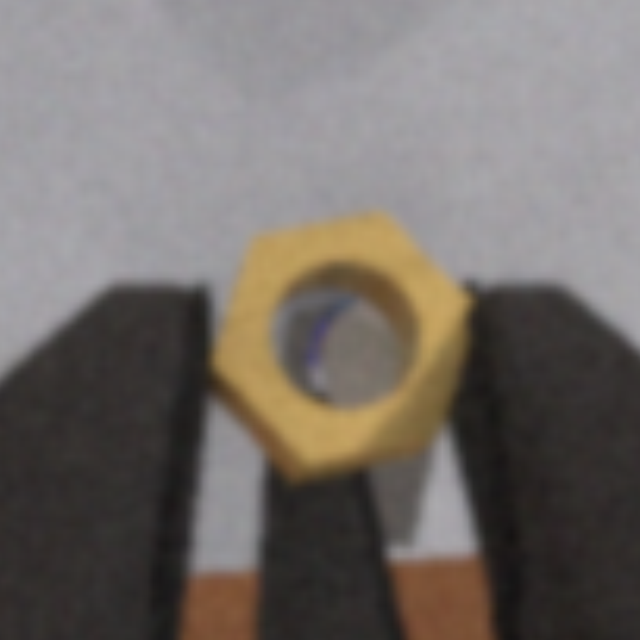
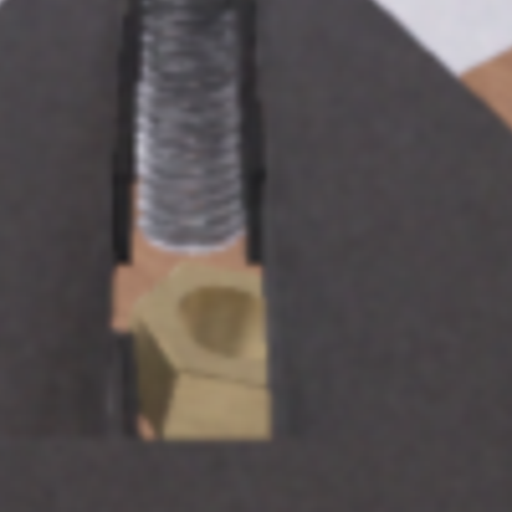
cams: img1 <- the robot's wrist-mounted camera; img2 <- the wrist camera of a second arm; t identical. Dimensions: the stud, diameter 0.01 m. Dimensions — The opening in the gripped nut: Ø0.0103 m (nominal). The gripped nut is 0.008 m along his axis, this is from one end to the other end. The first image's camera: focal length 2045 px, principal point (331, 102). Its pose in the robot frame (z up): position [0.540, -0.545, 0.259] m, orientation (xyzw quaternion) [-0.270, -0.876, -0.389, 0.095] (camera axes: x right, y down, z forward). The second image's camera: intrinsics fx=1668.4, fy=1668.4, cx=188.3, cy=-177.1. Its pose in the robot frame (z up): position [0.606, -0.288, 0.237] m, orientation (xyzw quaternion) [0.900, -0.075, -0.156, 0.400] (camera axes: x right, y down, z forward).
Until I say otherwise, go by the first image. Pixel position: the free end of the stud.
(380, 360)
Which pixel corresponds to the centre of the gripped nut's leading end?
(328, 359)
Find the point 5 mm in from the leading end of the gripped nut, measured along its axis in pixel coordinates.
(338, 345)
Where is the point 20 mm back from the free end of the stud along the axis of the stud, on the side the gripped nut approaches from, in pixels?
(378, 359)
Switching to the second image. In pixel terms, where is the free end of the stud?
(192, 229)
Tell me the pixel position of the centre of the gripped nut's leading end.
(230, 321)
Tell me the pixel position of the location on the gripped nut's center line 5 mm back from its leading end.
(219, 363)
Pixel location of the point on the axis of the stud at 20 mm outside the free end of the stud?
(192, 425)
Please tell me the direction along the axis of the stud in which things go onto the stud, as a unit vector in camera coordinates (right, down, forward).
[0.00, -0.97, -0.23]
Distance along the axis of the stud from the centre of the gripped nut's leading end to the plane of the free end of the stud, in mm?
10 mm
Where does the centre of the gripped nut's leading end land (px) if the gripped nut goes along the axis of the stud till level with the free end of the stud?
(231, 225)
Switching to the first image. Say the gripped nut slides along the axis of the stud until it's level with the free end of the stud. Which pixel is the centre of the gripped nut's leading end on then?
(332, 359)
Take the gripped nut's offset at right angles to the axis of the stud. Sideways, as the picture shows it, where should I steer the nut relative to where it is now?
Further right
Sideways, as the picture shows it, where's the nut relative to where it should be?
Too far left
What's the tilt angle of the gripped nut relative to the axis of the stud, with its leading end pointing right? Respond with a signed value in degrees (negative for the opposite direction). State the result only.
-9.8
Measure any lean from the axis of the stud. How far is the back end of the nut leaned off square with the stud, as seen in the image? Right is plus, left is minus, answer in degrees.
9.8°
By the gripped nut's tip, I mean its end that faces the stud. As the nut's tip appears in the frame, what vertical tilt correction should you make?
Tip tilted up
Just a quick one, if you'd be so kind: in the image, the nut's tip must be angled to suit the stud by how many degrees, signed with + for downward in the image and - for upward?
-11.3°
